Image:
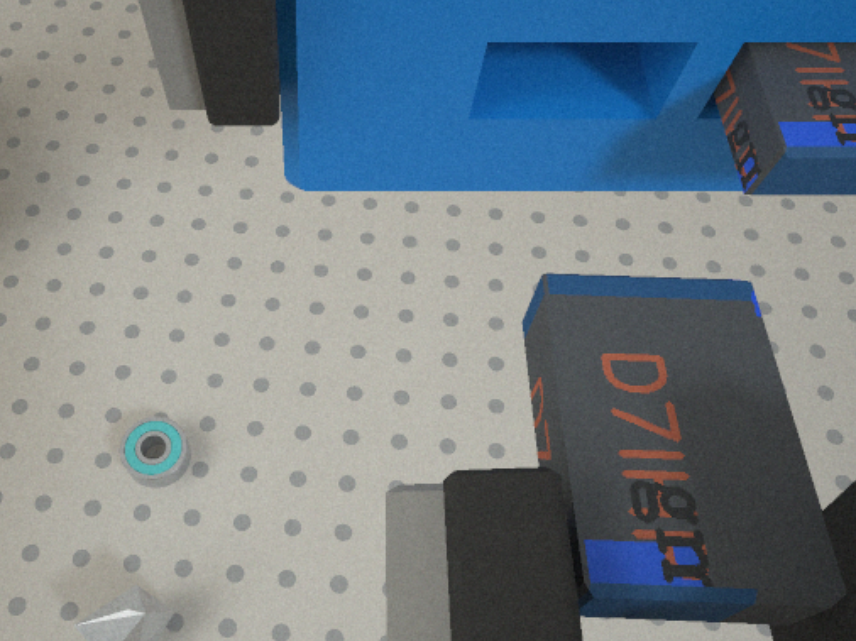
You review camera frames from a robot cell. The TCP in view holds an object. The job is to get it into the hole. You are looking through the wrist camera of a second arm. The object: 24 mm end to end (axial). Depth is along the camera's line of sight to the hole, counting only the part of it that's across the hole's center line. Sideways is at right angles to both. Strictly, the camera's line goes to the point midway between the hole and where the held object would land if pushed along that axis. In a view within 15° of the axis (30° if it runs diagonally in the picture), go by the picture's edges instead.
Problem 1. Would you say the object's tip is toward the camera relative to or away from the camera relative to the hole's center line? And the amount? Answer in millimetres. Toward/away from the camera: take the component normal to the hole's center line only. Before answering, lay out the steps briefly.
Tip at (629,295), hole at (576,82)
Gap along the axis ≈ 23.2 mm
Pushed straight in, it lands at (584,77)
Its miss has a component of 2.6 px toward the camera
Scale that way ≈ 7.85 px/mm
Offset = 2.6 / 7.85 = 0.3 mm
So: toward, 0.3 mm
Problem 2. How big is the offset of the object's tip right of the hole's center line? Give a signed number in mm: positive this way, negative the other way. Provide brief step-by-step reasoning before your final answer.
Tip at (629,295), hole at (576,82)
Gap along the axis ≈ 23.2 mm
Pushed straight in, it lands at (584,77)
Its miss has a component of 9.2 px right
Scale that way ≈ 11.9 px/mm
Offset = 9.2 / 11.9 = 0.8 mm
So: 0.8
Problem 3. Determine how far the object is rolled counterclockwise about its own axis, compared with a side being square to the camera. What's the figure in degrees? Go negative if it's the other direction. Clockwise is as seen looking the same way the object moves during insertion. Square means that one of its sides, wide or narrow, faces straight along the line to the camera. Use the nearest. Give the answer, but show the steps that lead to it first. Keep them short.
Across its tip, its midline runs from (539,292) to (720,298)
Square to the camera, that would run from (538,315) to (729,273)
So it's rolled about 26° clockwise
So: -26
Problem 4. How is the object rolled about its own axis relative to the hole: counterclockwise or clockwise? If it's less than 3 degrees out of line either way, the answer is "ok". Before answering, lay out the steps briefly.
Across its tip, its midline runs from (539,292) to (720,298)
Matched to the hole, that would run from (539,292) to (720,298)
So it's rolled about 0°
So: ok
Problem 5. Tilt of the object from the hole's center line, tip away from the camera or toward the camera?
away
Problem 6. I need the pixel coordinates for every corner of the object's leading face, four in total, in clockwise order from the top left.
(547,273), (734,279), (706,315), (531,309)
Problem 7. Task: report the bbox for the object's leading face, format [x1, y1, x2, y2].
[531, 273, 734, 315]
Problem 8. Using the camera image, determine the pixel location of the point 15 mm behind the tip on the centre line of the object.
(666,472)
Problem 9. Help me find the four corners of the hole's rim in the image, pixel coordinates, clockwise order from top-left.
(487,42), (698,42), (656,118), (468,118)
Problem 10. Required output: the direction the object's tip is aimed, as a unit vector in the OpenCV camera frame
[0.04, -0.86, 0.50]
